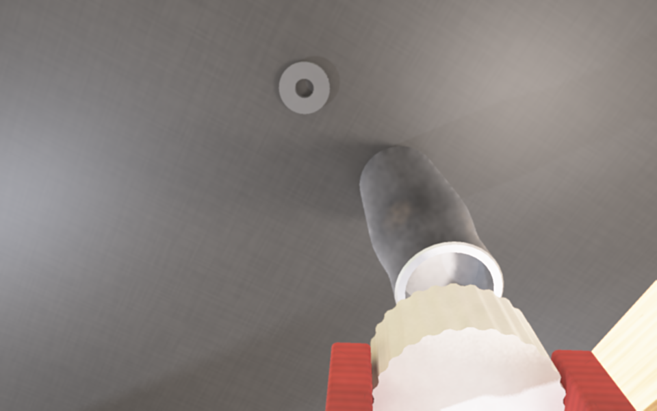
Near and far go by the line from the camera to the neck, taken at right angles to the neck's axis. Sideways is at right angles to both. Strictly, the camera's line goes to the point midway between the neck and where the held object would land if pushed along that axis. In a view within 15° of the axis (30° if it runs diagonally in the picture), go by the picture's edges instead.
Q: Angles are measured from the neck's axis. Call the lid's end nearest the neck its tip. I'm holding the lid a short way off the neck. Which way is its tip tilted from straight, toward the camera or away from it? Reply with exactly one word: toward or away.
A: away

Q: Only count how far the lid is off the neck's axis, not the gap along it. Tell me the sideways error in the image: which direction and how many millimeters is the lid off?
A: Left, 5.9 mm

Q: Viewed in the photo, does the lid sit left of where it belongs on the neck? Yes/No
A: Yes

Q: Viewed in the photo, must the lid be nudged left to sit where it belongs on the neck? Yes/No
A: No

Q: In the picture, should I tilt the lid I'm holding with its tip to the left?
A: Yes

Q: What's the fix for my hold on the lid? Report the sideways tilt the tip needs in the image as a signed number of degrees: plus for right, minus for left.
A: -3°

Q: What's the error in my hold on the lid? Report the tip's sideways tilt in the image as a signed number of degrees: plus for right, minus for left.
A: 3°
